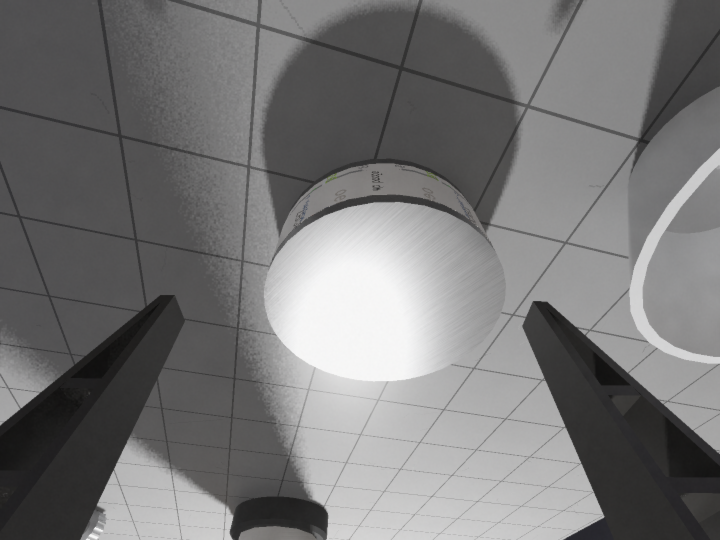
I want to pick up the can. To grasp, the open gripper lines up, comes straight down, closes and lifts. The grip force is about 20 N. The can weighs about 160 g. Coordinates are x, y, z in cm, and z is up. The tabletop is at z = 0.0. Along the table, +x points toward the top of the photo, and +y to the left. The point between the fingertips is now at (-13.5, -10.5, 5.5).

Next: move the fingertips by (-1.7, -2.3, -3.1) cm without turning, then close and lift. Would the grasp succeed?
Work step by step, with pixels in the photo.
Open fingertips: (287, 283) and (543, 287)
Their height above the table: 2.4 cm
Way in: a finger hits the can at (283, 313).
Answer: No.

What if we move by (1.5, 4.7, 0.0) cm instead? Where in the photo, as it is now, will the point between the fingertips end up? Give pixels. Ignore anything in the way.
(172, 268)

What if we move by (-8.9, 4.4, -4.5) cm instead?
(276, 372)

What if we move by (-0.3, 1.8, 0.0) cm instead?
(292, 317)

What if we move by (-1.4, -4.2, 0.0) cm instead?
(490, 345)
